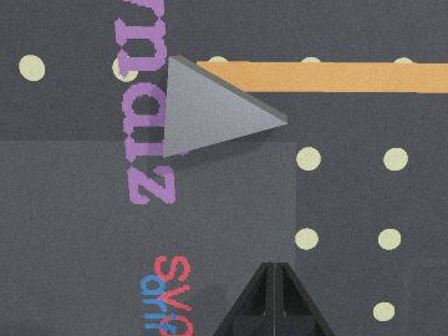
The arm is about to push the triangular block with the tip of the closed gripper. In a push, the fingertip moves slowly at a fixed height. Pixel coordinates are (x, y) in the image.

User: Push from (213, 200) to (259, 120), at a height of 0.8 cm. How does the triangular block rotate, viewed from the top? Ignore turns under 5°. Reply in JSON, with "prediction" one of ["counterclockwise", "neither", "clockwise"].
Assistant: {"prediction": "counterclockwise"}
